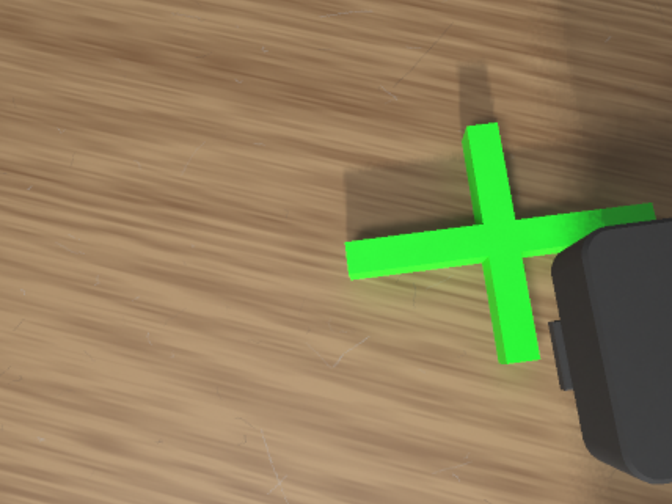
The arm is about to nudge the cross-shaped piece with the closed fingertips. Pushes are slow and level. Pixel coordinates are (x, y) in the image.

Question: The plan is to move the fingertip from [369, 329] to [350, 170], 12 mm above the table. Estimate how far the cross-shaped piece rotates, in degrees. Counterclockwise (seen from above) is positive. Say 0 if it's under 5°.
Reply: -37
